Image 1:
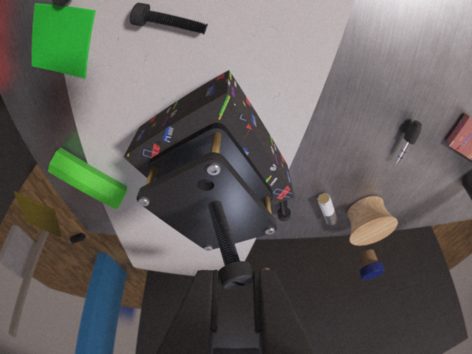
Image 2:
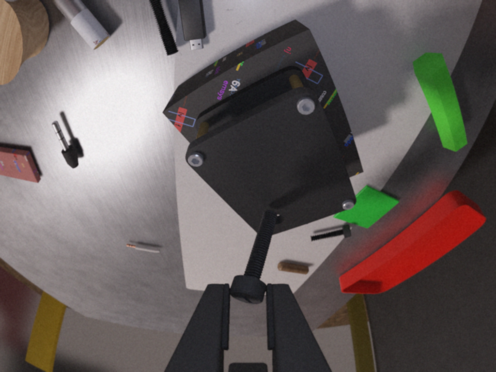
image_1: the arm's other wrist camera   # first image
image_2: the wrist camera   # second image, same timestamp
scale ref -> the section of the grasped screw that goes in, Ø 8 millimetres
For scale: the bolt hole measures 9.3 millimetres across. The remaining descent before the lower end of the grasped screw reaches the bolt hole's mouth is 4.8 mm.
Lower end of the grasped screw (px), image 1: (214, 204)
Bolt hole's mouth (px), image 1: (205, 185)
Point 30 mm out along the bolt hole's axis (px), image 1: (200, 233)
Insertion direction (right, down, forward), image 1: [0.00, -0.73, 0.68]
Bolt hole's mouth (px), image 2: (276, 219)
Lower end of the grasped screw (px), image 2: (270, 214)
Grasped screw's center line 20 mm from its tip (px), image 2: (261, 246)
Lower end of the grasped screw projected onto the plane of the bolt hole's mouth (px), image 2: (269, 207)
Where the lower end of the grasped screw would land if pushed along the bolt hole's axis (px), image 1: (215, 198)
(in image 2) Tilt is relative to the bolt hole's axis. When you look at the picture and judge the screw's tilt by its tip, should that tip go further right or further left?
The tip should go further left.
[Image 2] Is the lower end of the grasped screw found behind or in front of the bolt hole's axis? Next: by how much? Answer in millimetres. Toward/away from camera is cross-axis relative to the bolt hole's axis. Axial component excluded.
11.5 mm in front
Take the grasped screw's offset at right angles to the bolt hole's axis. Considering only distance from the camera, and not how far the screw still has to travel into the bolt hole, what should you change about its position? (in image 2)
Move it farther from the camera
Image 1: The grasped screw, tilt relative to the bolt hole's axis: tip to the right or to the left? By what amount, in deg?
16° left
